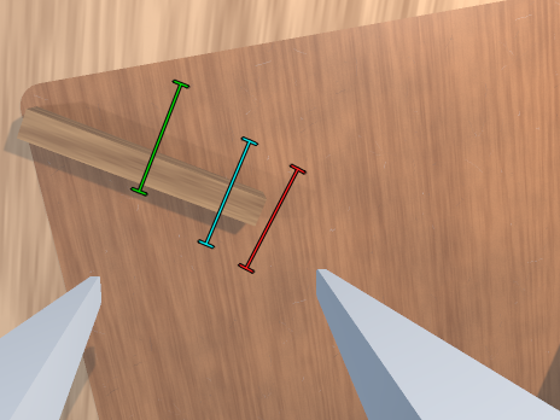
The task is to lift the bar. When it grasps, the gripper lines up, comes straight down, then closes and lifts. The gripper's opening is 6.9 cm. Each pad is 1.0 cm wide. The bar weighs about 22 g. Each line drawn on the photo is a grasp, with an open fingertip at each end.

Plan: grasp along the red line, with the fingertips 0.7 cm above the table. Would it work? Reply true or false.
false
